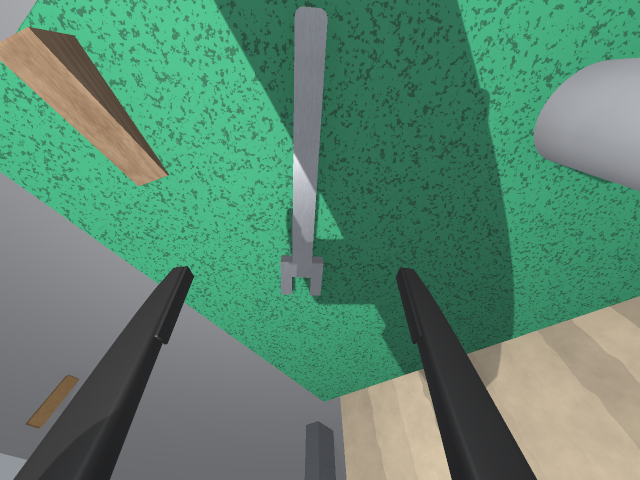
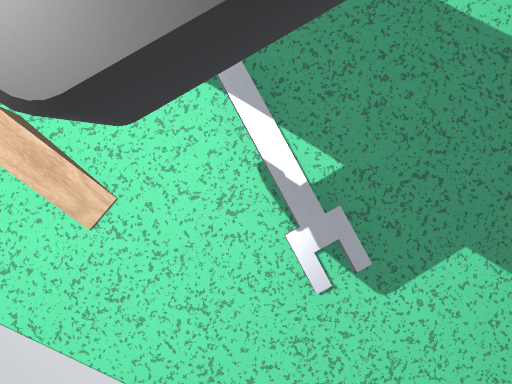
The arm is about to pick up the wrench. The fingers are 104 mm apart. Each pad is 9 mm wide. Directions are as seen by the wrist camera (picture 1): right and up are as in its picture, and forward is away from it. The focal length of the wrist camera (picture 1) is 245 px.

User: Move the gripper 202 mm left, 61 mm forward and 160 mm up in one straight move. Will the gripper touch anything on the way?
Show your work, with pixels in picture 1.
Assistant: Path of the gripper's tip: (295, 271) to (35, 48)
Height above the table: 158 mm to 16 mm
Nothing is in the way.
Answer: No.

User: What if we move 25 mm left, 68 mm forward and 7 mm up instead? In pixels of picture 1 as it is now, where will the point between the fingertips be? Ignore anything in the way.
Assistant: (272, 250)

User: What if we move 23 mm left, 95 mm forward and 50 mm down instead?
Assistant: (280, 314)

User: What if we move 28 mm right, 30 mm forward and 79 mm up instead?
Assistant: (344, 139)

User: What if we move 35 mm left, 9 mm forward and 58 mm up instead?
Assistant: (232, 161)

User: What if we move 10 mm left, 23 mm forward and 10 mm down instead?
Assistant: (282, 282)

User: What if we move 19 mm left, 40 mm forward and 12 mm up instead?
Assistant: (272, 246)

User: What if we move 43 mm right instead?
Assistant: (380, 271)

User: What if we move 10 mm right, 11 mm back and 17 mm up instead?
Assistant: (314, 236)
